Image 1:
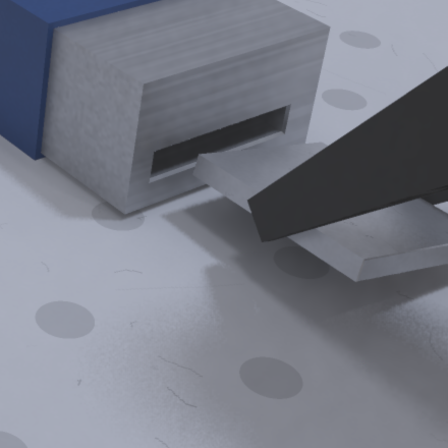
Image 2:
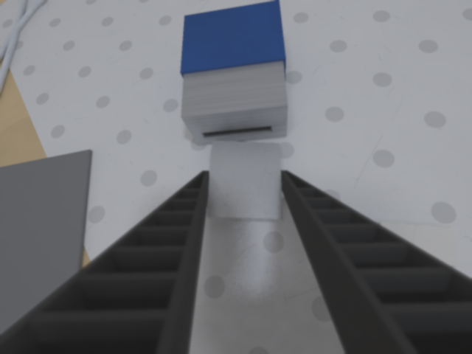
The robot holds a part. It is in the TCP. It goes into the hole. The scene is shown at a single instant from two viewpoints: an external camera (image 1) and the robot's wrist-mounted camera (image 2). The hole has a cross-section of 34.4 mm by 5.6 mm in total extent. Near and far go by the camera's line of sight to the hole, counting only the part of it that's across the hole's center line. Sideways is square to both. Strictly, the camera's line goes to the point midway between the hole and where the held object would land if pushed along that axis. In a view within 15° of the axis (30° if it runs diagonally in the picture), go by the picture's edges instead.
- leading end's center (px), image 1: [258, 157]
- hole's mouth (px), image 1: [222, 142]
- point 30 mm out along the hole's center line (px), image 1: [348, 221]
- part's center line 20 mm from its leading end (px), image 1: [340, 207]
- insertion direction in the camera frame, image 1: [-0.57, -0.42, 0.70]
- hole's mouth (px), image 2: [237, 132]
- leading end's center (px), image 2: [245, 143]
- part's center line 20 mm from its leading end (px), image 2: [245, 180]
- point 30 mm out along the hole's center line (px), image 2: [238, 189]
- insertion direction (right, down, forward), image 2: [-0.02, -0.93, 0.36]
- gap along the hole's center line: 5.7 mm
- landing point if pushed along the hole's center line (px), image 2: [245, 133]
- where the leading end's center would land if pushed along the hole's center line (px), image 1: [236, 143]

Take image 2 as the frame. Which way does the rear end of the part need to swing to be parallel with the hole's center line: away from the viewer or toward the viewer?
away

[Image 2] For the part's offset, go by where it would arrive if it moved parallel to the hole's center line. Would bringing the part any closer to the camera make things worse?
No

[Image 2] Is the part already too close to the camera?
No

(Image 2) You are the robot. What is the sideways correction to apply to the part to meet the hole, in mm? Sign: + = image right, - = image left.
-4.2 mm

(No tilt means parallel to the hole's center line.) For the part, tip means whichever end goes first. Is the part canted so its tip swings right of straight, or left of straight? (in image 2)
Right

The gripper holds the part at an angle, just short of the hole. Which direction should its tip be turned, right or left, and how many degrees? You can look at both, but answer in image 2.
Left, 3 degrees

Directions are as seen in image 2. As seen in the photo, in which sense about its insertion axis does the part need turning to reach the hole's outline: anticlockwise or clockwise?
anticlockwise

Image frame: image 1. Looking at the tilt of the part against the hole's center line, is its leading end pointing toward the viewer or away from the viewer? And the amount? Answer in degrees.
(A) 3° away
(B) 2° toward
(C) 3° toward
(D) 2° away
A

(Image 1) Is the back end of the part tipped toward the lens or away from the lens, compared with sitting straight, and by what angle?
Toward the lens, 3°
